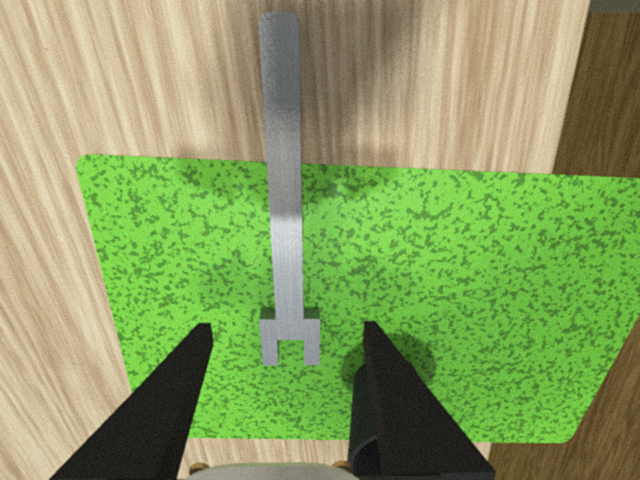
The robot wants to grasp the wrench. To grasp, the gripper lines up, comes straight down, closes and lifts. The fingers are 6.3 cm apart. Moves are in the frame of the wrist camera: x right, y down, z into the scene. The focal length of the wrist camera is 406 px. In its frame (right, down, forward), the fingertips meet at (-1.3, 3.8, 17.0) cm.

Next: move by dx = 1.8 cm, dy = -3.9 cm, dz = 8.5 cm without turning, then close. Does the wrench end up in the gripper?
No.

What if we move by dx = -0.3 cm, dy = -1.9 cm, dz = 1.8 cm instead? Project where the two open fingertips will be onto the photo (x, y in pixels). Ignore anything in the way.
(216, 283) and (353, 282)

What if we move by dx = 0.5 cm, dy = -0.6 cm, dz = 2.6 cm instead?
(236, 308) and (367, 307)

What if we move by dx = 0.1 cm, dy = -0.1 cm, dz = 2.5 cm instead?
(227, 318) and (359, 317)

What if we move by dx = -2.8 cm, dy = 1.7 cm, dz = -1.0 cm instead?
(134, 381) and (295, 379)

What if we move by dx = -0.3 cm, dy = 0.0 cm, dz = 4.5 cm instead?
(228, 312) and (347, 311)

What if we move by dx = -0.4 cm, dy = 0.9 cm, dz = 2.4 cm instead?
(217, 339) and (349, 338)

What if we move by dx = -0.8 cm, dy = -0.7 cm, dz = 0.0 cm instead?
(192, 316) and (343, 315)

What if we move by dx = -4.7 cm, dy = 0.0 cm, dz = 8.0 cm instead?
(169, 302) and (272, 301)
